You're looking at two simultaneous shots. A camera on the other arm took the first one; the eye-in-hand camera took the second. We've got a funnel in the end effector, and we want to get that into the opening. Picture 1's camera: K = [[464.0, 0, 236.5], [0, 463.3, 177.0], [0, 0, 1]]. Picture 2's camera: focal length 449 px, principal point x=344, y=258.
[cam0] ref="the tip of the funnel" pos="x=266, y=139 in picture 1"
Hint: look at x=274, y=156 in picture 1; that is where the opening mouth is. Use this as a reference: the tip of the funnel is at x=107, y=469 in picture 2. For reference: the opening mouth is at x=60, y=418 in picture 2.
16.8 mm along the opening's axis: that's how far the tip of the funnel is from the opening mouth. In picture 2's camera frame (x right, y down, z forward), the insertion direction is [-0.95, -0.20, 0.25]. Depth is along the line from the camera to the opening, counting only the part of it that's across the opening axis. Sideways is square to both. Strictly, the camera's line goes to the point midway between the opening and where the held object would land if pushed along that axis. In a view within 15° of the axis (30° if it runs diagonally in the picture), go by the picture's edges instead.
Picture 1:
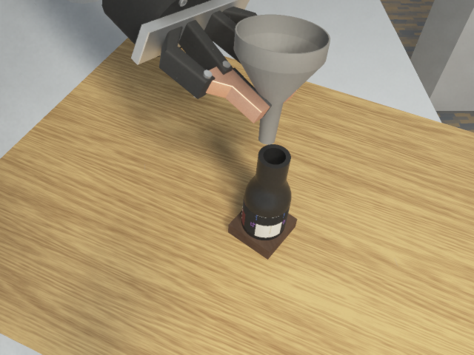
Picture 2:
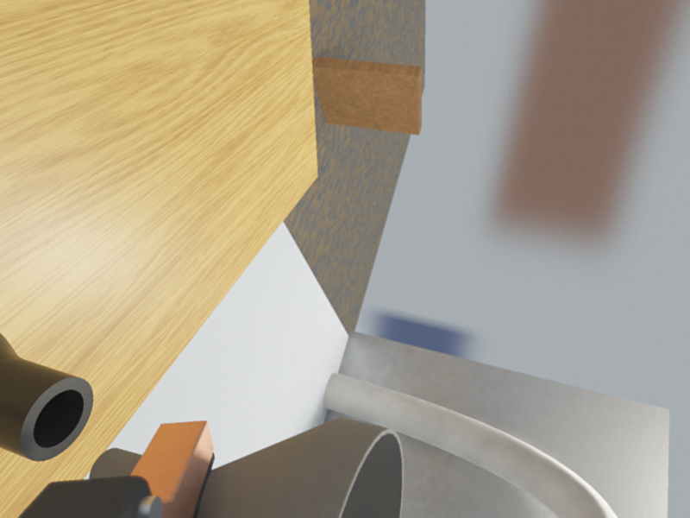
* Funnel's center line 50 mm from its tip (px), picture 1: x=278, y=61
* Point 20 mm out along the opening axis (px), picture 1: x=278, y=133
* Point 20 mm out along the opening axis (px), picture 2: x=126, y=442
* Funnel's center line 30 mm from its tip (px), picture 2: x=209, y=507
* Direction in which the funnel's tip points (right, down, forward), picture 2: [-0.92, -0.09, 0.39]
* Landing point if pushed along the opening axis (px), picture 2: x=51, y=447
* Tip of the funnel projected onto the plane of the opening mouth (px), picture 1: x=263, y=158
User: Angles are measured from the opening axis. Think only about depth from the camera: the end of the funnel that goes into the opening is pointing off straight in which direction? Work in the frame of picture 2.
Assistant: Away from the camera
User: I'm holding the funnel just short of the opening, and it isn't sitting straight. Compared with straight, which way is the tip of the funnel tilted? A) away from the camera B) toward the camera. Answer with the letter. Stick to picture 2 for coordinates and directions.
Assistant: A
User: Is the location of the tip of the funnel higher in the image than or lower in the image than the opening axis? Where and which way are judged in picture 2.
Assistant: Lower
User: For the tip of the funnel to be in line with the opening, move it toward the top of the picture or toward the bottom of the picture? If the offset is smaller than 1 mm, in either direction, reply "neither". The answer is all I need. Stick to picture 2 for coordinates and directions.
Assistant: Up
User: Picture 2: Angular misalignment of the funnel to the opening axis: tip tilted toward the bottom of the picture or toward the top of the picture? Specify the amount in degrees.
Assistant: Down, 1°
